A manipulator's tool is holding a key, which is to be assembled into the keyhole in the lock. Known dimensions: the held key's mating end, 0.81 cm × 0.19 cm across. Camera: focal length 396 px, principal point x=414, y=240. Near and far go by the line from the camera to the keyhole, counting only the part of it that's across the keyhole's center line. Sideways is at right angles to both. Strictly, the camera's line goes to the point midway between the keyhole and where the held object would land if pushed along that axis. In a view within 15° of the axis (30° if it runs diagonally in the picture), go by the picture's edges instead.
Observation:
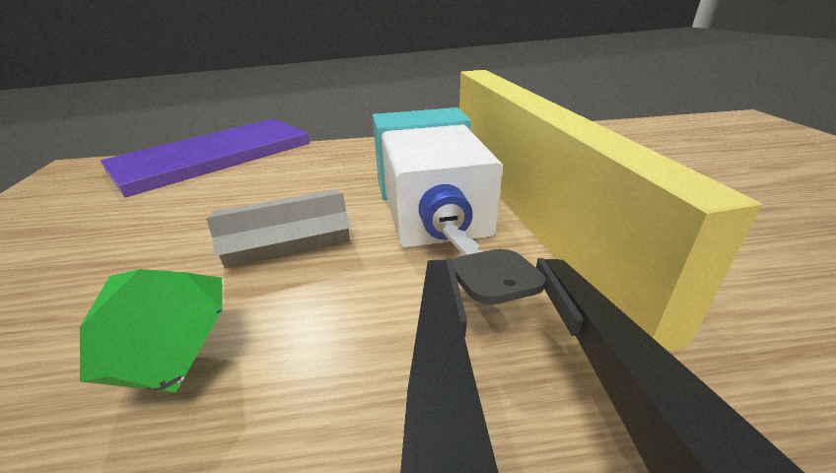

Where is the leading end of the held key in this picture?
x=449, y=226

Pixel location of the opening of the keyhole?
x=448, y=218

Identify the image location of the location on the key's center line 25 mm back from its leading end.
x=475, y=253

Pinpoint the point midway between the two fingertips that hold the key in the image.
x=493, y=265

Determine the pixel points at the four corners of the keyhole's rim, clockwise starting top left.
x=439, y=217, x=458, y=215, x=457, y=219, x=438, y=222

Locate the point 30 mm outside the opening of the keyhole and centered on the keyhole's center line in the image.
x=469, y=259

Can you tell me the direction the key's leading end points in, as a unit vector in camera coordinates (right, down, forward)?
[-0.33, -0.43, 0.84]

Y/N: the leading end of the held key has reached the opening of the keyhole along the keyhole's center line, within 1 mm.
Yes

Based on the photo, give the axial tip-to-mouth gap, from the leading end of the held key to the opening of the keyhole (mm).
0 mm

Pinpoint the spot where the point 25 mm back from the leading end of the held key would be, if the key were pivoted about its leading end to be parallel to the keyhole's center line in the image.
x=465, y=260

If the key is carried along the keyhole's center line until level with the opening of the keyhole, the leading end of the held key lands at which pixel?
x=448, y=226

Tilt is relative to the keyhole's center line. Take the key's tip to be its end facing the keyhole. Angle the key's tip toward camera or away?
toward

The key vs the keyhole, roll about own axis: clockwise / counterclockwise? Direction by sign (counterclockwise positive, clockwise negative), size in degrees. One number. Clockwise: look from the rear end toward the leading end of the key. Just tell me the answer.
-2.2

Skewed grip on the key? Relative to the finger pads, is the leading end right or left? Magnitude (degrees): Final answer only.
Left, 17.0°

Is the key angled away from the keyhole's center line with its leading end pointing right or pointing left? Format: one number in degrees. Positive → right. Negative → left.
-10.4

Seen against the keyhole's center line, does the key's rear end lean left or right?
Right

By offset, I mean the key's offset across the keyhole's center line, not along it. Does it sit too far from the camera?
Yes.

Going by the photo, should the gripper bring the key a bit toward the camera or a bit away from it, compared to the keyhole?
A bit toward the camera, 4 mm.
